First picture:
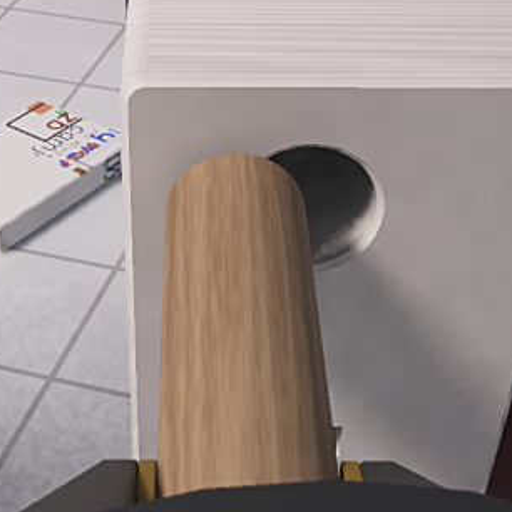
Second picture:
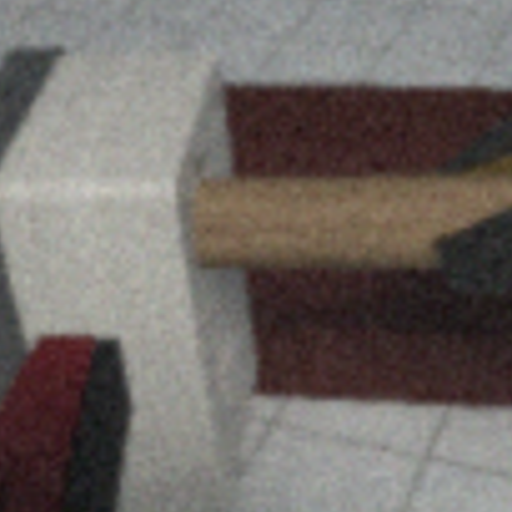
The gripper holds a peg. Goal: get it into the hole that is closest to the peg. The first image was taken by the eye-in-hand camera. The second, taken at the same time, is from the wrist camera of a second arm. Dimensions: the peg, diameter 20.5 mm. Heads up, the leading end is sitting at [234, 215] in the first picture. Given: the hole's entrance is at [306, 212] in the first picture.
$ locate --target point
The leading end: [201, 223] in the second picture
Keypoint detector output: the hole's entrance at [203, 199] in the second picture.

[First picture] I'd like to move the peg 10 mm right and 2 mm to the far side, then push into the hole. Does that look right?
Yes. It's already straight, so go ahead.
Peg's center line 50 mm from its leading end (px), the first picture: [246, 461]
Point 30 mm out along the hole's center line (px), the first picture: [322, 344]
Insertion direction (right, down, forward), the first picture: [0.02, -0.70, 0.71]
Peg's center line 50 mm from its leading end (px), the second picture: [421, 221]
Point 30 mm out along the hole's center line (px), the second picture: [330, 198]
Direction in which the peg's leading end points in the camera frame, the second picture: [-1.00, 0.01, 0.06]
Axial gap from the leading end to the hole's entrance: 1 mm
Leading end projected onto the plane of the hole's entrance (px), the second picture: [196, 224]
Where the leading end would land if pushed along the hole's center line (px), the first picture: [234, 210]
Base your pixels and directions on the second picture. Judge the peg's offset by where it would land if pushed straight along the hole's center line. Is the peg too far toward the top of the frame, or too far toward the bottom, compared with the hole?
Too far toward the bottom
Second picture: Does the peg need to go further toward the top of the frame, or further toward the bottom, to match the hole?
Further toward the top
